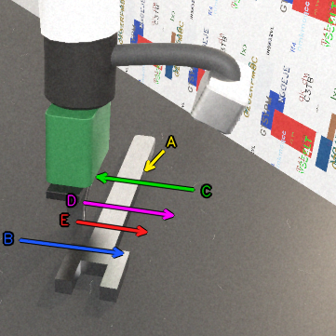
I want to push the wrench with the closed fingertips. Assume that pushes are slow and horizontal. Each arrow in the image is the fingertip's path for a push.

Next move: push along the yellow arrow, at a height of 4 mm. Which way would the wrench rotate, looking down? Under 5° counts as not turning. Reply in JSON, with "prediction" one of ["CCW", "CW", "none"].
{"prediction": "none"}
